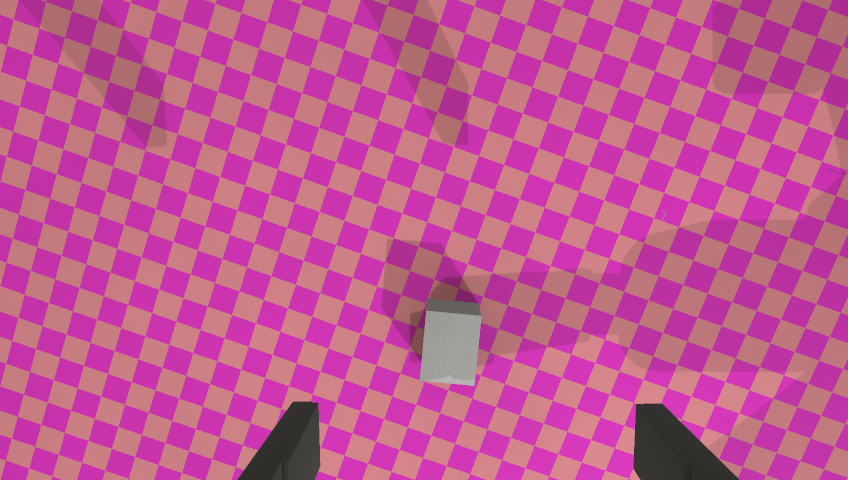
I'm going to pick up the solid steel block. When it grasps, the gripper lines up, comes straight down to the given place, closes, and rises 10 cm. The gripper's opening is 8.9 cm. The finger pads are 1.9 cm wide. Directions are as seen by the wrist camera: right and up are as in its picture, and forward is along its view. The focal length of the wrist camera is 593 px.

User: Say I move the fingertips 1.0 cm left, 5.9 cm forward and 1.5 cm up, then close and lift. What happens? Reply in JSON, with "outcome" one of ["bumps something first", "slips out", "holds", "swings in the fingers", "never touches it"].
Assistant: {"outcome": "holds"}

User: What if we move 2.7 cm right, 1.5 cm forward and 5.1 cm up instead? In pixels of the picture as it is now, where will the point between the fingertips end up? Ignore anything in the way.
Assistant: (558, 252)

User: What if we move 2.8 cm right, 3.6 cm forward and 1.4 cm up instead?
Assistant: (547, 358)

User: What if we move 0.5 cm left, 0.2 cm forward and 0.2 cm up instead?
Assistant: (457, 426)

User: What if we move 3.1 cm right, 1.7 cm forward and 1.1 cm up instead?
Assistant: (570, 383)

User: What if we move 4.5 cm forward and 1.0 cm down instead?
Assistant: (464, 423)

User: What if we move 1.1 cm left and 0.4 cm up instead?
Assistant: (436, 422)
